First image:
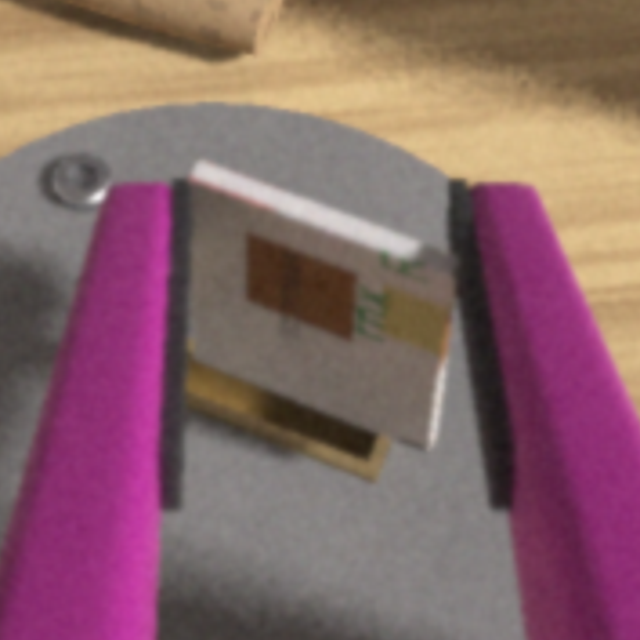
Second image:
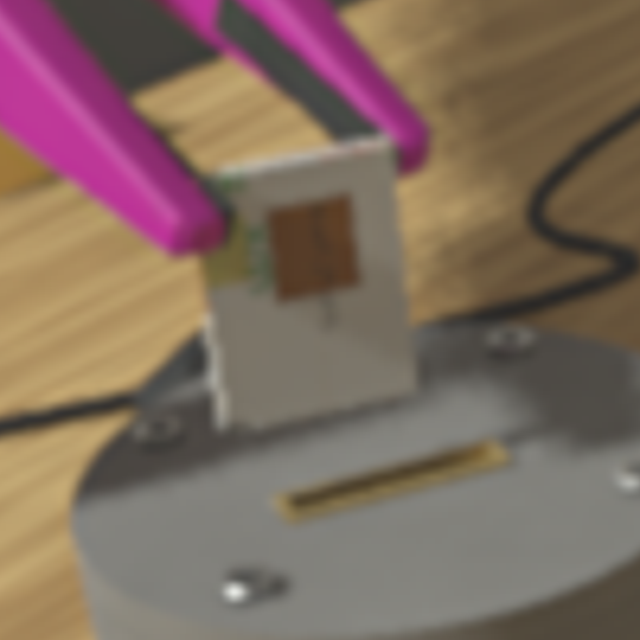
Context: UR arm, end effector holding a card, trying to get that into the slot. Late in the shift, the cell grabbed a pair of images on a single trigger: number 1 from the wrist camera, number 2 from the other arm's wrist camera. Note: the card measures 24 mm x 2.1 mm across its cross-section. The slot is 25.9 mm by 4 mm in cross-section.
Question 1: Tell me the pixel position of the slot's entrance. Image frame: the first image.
(253, 396)

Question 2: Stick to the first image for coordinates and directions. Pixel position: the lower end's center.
(313, 397)

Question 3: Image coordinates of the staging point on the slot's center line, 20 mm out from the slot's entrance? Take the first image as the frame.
(260, 293)

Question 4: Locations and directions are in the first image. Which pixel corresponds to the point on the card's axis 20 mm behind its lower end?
(318, 289)

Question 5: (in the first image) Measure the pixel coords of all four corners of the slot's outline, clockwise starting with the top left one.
(143, 332), (382, 426), (368, 462), (127, 366)

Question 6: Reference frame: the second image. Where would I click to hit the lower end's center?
(320, 411)

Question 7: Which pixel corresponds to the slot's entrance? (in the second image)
(391, 477)

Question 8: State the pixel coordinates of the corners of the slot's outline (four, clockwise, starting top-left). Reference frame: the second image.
(284, 497), (484, 444), (496, 457), (294, 511)

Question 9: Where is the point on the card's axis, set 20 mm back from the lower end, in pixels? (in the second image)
(301, 255)

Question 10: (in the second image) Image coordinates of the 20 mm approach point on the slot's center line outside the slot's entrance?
(370, 327)

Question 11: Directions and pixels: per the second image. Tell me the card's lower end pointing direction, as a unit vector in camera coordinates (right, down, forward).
[0.04, 0.90, 0.42]

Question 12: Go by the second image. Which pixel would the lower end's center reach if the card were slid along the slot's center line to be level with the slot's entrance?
(331, 482)

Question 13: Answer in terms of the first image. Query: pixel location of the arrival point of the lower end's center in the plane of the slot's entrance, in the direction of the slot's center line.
(308, 444)

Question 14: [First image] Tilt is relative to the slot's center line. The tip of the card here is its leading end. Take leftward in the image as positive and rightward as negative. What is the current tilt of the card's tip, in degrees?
-2°

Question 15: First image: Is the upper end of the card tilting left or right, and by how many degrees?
Left, 2 degrees

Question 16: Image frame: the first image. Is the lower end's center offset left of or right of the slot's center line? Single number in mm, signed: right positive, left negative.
5.8

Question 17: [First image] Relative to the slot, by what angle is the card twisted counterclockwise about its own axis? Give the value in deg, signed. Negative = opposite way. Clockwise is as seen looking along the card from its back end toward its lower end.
-1

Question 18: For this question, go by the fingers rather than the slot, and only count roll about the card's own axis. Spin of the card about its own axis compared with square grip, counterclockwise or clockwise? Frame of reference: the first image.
Clockwise

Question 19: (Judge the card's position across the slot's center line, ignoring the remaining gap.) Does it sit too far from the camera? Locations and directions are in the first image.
No.

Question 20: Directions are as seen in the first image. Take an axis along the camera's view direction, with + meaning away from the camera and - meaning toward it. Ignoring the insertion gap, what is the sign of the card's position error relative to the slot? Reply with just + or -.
-

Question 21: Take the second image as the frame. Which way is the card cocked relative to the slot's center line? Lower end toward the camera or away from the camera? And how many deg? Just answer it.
1° toward

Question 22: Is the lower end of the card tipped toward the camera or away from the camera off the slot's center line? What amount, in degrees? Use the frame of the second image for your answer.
1° toward
